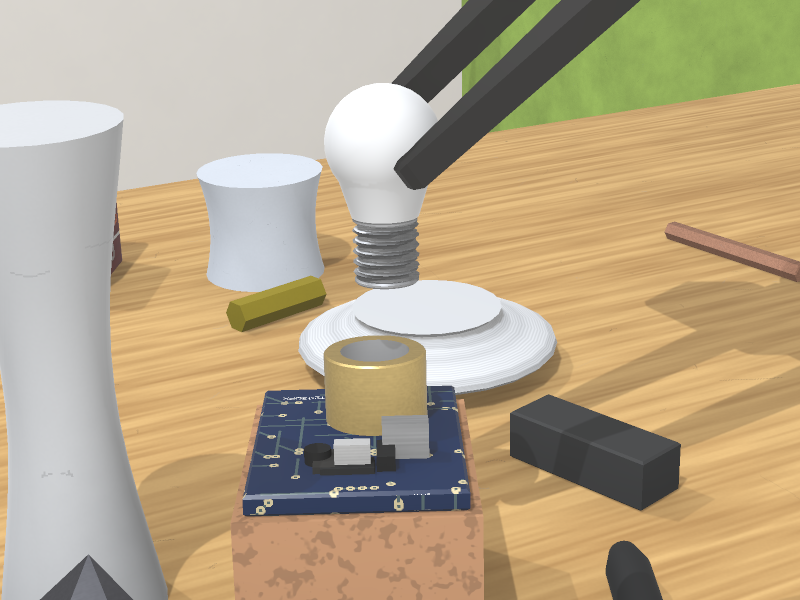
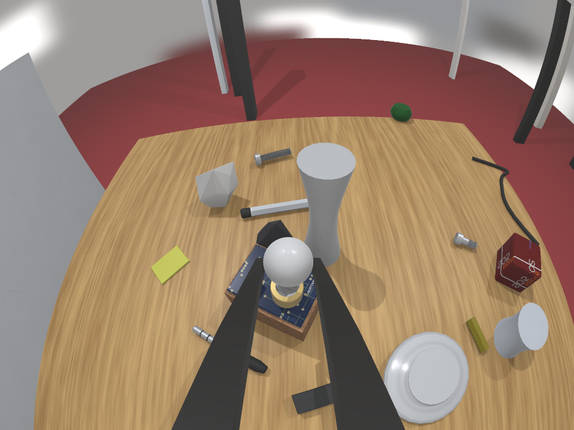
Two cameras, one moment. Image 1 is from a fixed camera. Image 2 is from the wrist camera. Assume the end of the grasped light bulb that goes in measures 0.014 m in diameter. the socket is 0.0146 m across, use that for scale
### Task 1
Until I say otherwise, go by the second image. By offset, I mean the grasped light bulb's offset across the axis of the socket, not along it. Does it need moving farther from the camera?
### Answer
Yes.

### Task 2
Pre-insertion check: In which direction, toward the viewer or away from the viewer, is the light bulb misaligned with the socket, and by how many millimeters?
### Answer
Toward the viewer, 3.8 mm

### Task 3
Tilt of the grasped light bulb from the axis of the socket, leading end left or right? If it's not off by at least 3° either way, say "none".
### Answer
none
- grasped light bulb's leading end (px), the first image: (387, 281)
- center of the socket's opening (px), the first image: (374, 350)
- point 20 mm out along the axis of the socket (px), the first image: (371, 258)
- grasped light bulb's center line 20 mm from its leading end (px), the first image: (384, 187)
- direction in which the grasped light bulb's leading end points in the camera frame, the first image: [0.02, 0.96, 0.29]
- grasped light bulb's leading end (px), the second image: (288, 283)
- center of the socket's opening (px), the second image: (286, 286)
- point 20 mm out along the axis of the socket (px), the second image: (286, 274)
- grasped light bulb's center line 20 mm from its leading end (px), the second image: (288, 269)
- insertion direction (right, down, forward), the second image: [0.00, 0.60, 0.80]
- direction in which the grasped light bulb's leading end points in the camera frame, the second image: [0.00, 0.60, 0.80]
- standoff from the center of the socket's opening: 14.4 mm
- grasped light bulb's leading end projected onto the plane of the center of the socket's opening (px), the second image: (288, 291)
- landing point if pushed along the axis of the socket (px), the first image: (388, 346)

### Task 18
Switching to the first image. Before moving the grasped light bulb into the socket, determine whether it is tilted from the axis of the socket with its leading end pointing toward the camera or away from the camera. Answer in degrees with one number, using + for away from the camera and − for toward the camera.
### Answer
0
